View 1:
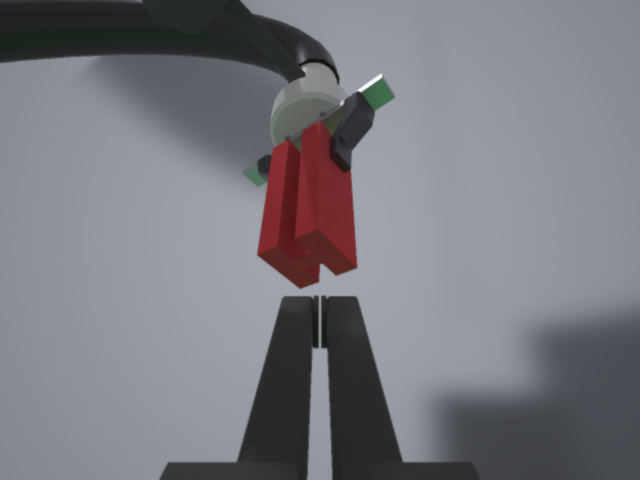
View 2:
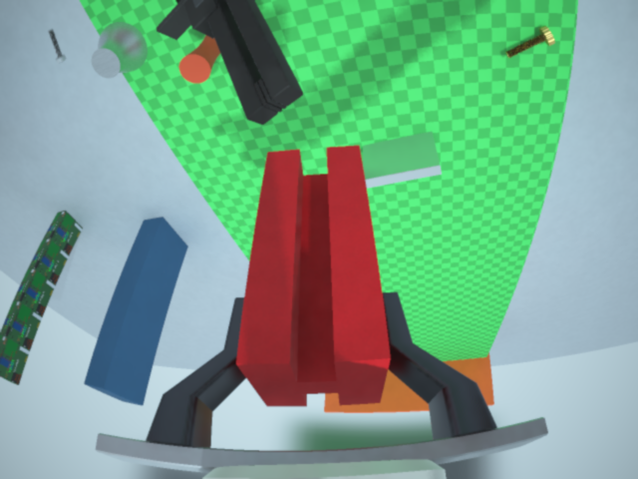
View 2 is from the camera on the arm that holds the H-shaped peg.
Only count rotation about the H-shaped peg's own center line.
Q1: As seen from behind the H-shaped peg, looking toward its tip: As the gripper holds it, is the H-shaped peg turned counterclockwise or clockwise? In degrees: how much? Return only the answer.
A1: Counterclockwise, 3.9 deg

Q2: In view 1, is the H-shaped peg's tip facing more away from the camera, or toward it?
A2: Toward

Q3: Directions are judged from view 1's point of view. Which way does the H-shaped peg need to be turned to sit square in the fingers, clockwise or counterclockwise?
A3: Counterclockwise
